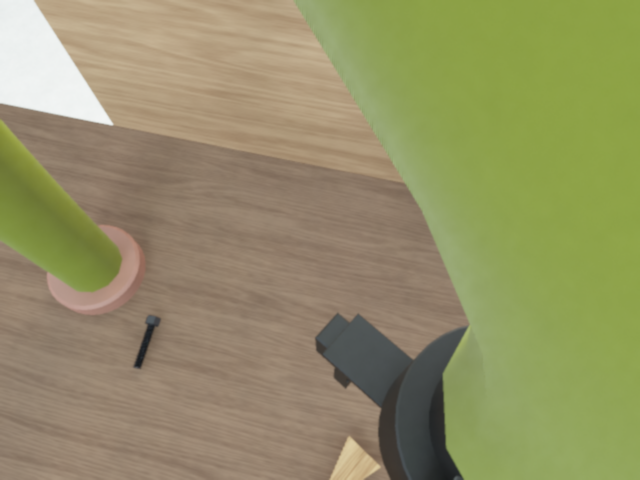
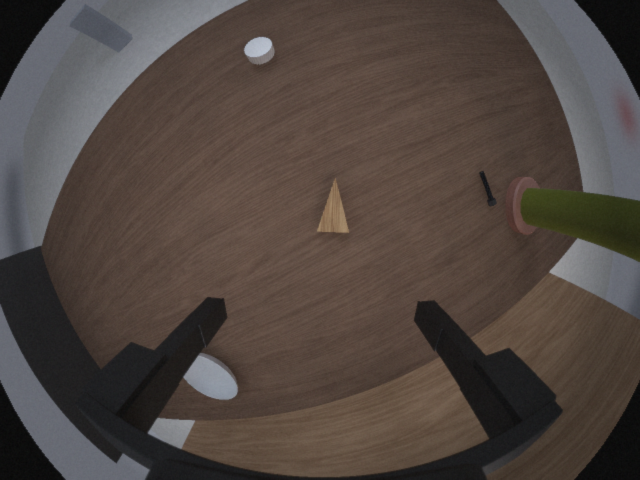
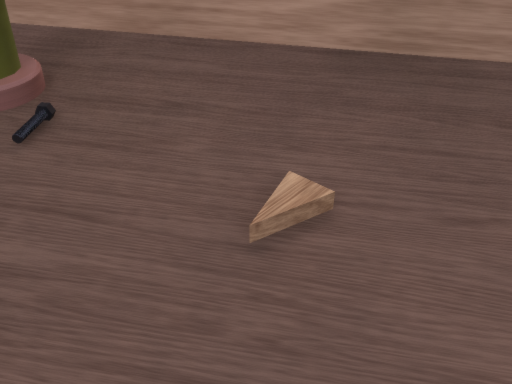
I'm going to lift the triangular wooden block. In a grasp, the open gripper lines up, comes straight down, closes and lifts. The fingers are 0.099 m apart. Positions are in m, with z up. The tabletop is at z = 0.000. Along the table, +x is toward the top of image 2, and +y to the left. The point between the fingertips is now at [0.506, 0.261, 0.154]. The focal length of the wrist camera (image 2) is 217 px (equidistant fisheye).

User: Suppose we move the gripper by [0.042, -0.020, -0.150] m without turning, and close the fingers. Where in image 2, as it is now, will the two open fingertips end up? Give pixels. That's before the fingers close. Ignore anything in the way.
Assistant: [295, 207] and [382, 209]

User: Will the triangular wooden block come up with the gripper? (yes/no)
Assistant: yes

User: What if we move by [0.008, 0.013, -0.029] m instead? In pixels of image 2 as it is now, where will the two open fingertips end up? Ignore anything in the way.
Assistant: [224, 274] and [380, 277]

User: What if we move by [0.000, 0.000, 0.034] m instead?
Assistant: [195, 346] and [444, 350]

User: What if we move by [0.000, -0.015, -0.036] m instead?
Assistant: [267, 283] and [415, 283]

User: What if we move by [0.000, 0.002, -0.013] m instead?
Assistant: [231, 297] and [404, 300]

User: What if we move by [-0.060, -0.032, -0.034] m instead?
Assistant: [298, 355] and [422, 349]

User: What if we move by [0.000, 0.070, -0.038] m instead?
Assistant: [168, 275] and [290, 284]

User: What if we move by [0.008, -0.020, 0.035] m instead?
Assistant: [235, 339] and [487, 327]

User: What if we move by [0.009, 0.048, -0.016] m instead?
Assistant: [170, 276] and [324, 285]
